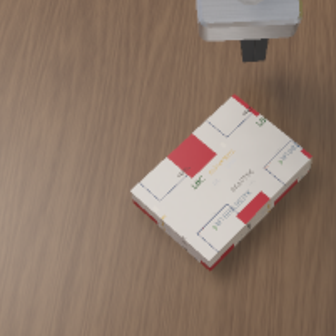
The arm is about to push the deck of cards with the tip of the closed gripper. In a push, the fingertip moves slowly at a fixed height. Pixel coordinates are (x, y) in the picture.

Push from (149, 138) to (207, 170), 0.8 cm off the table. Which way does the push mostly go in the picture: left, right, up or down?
right

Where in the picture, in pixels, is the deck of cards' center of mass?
(222, 179)

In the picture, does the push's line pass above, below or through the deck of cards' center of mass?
Through it

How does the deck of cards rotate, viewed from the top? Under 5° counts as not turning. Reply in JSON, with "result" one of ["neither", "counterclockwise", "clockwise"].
{"result": "neither"}
